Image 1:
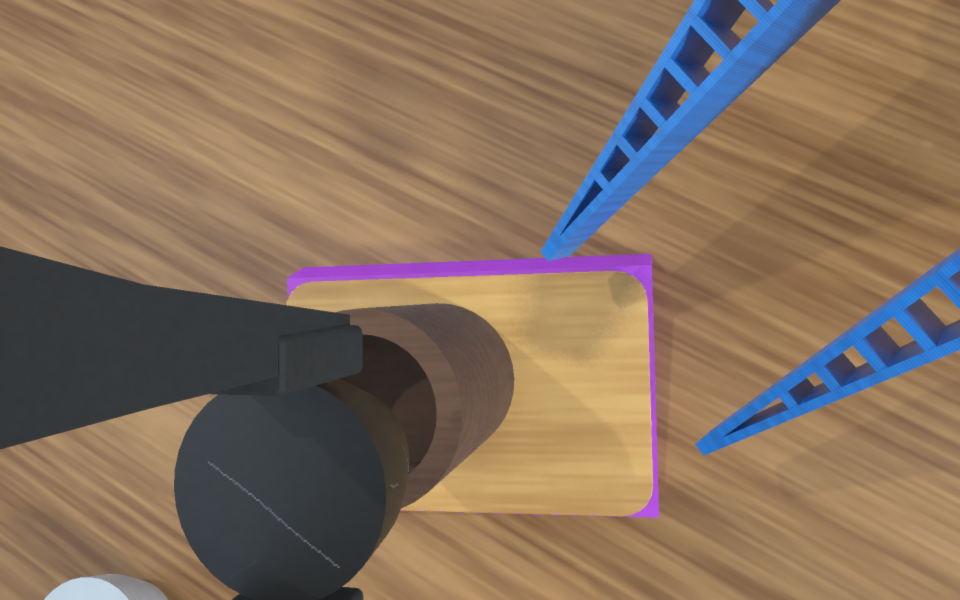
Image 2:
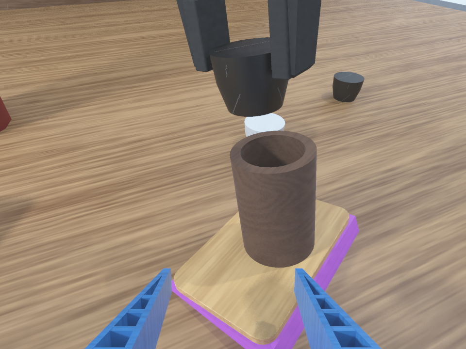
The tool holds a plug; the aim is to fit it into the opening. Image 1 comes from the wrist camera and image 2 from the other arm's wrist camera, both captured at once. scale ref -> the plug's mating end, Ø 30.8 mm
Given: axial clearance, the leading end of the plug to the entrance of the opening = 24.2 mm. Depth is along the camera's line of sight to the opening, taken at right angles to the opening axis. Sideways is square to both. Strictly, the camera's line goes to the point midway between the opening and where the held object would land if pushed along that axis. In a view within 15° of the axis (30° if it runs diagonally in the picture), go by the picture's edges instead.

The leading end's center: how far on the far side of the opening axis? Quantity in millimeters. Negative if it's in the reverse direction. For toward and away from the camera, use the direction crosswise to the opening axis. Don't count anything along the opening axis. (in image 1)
-3
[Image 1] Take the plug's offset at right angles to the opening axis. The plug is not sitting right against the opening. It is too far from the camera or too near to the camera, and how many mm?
Too near to the camera, by 3 mm.
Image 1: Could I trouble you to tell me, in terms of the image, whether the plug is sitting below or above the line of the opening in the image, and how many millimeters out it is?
Below, 6 mm
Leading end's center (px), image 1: (341, 456)
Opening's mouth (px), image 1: (361, 411)
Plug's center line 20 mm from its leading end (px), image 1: (290, 483)
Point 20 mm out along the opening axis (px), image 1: (322, 428)
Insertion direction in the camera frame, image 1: [0.21, -0.01, 0.98]
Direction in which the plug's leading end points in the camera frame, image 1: [0.21, -0.01, 0.98]
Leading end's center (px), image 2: (255, 105)
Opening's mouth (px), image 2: (272, 149)
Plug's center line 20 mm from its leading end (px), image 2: (250, 58)
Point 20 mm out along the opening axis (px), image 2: (269, 111)
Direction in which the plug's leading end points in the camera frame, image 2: [0.13, 0.83, 0.55]
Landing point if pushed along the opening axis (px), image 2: (259, 152)
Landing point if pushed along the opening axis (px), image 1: (386, 432)
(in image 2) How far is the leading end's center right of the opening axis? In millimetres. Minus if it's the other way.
-6
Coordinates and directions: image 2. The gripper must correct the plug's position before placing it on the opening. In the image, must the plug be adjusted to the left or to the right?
To the right
